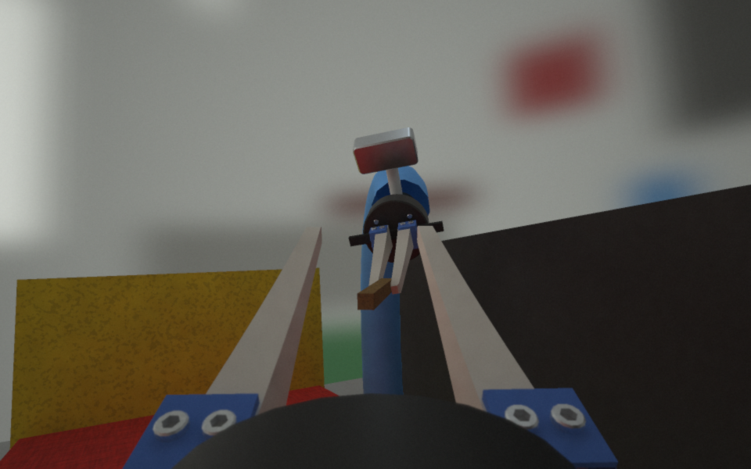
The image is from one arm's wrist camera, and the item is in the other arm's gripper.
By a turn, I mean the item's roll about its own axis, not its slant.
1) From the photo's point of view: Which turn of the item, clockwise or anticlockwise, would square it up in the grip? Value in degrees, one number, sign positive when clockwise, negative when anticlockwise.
-8.2
